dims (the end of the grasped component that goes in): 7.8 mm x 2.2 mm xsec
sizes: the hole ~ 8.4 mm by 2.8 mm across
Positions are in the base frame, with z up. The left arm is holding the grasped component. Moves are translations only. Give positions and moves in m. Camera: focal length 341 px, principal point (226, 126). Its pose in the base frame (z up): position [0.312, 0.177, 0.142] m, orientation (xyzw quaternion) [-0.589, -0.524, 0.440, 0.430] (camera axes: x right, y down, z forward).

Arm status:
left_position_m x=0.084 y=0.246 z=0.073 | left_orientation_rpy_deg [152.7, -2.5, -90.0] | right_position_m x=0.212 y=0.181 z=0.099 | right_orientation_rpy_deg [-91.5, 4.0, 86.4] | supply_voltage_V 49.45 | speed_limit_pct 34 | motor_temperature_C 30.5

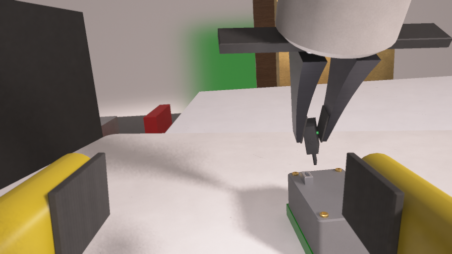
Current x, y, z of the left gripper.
x=0.084 y=0.246 z=0.073

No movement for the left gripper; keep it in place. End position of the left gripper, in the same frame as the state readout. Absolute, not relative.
x=0.084 y=0.246 z=0.073
